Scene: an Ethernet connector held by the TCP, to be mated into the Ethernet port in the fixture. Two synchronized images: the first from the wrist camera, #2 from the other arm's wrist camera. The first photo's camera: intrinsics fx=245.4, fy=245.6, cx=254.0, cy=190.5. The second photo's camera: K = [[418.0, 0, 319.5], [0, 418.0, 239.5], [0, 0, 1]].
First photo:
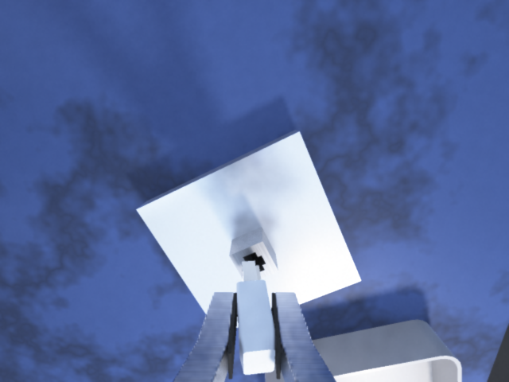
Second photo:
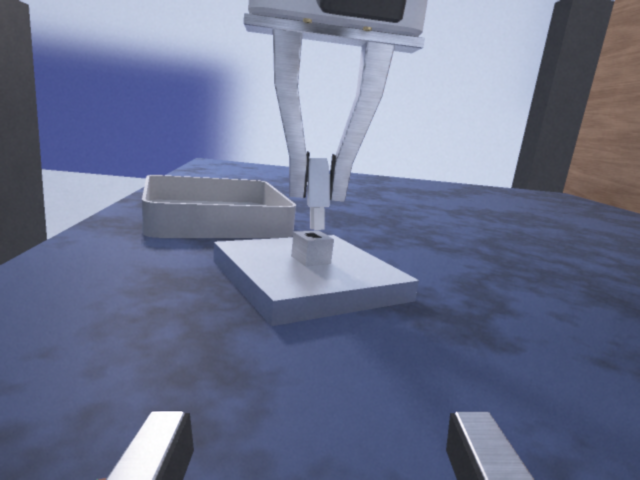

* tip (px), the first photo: (248, 269)
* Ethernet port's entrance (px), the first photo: (254, 263)
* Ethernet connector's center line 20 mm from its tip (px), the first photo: (252, 301)
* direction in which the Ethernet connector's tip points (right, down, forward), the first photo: [-0.11, -0.43, 0.89]
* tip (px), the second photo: (318, 228)
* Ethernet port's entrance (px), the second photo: (313, 235)
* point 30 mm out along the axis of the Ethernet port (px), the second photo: (318, 191)
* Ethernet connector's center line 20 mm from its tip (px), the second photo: (318, 198)
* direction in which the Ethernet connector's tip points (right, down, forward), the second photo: [0.01, 0.99, 0.14]
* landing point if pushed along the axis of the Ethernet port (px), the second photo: (317, 235)
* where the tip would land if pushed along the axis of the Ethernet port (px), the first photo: (248, 264)
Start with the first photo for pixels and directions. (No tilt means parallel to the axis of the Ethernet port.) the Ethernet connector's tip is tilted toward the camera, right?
yes
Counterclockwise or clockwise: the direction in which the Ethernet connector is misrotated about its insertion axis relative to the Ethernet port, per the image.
clockwise
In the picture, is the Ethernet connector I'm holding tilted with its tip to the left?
Yes
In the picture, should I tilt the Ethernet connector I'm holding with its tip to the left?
No
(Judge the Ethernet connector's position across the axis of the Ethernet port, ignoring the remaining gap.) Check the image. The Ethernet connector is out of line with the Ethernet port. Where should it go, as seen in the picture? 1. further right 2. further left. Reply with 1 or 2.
1
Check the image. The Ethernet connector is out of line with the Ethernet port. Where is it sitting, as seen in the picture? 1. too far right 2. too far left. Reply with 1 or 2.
2
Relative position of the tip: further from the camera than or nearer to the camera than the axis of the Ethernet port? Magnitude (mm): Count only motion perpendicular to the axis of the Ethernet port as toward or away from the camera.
0.4 mm further
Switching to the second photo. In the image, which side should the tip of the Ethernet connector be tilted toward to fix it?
Left
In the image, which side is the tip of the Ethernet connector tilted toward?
Right
